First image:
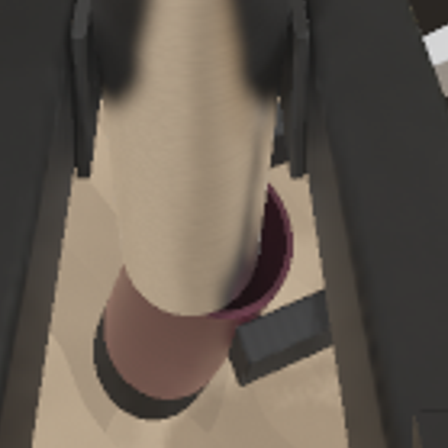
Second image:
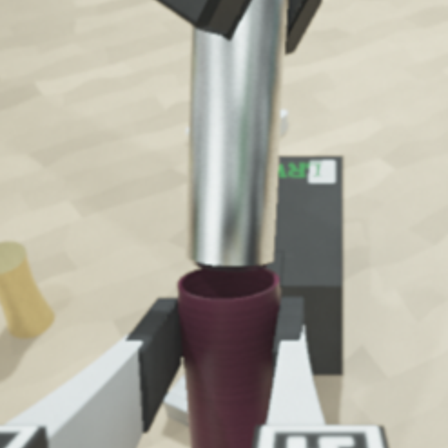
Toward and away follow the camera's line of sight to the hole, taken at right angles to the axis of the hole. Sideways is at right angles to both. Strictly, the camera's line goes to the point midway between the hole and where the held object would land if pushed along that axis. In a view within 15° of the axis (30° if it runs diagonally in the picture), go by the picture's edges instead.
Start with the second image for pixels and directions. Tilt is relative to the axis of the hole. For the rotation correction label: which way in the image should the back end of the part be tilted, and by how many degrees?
Left, 5.4°
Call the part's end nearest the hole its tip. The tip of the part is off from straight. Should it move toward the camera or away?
away
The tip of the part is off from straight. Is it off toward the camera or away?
toward
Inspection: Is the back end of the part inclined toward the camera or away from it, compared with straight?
The back end is inclined 9.1° away from the camera.
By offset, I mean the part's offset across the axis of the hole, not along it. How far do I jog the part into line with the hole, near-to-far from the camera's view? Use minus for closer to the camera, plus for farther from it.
-6.2 mm
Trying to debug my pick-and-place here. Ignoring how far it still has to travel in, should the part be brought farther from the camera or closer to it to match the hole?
Closer
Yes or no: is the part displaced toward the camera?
No
